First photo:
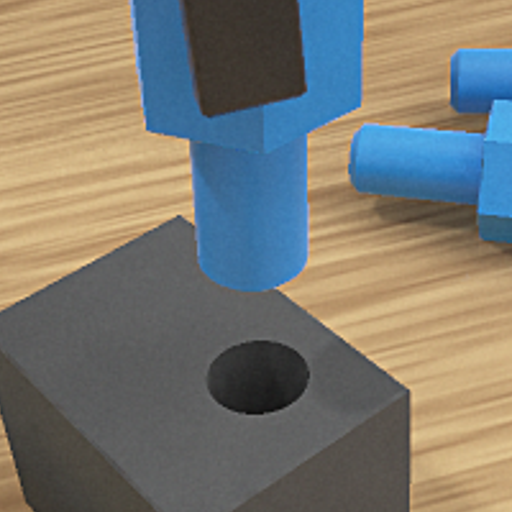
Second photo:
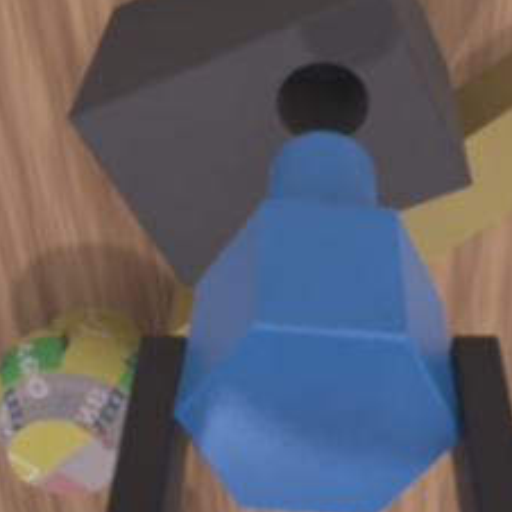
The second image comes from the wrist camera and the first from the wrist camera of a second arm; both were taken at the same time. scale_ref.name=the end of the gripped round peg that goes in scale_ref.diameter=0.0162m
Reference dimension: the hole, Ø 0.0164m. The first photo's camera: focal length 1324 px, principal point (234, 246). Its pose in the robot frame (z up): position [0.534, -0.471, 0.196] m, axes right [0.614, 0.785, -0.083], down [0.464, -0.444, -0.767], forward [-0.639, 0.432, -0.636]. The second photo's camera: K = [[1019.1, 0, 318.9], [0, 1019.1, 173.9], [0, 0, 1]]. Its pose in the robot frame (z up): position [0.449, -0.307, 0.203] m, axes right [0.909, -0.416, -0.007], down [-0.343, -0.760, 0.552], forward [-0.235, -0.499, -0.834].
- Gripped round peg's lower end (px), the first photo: (253, 264)
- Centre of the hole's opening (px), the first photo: (257, 376)
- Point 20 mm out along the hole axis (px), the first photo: (248, 281)
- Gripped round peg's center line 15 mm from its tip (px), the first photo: (249, 182)
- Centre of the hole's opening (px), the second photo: (322, 103)
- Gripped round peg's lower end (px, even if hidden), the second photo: (322, 170)
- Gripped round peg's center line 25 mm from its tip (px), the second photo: (320, 265)
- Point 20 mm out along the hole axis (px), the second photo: (322, 166)
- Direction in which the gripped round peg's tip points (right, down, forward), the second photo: [0.01, -0.52, 0.86]
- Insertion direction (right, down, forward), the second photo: [0.01, -0.55, 0.83]
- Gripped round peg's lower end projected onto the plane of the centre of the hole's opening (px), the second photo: (322, 98)
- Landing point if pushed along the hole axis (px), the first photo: (264, 374)
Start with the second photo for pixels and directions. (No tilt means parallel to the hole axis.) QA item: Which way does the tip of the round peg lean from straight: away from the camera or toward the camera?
The tip leans 2° away from the camera.
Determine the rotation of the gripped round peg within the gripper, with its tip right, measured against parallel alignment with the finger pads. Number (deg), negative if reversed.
1
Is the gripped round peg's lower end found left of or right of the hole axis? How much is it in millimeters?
0.0 mm
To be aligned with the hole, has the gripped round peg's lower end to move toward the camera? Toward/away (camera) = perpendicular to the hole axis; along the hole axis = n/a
No
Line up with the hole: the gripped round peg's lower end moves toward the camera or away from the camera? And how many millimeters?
1.1 mm away
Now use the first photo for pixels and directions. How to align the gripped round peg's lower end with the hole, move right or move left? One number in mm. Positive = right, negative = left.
-1.0
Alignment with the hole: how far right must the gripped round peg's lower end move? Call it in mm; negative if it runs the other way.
-1.0
